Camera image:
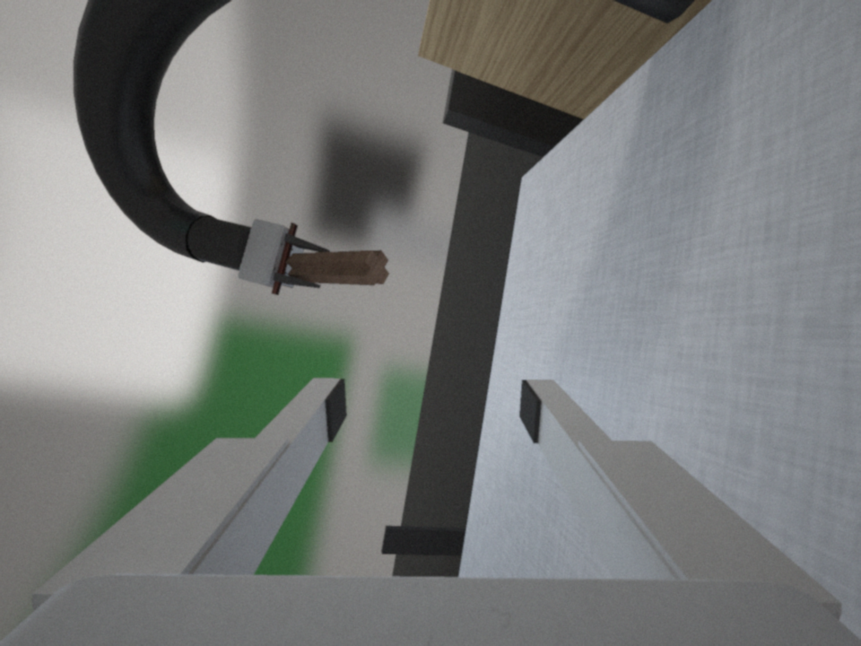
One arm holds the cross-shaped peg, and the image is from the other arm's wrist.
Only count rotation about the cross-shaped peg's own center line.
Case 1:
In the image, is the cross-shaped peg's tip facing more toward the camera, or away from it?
Toward
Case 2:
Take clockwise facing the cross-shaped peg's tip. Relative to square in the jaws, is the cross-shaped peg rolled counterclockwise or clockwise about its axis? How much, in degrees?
Clockwise, 24 degrees
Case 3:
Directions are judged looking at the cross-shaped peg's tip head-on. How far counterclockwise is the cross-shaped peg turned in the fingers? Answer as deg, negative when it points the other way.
-24
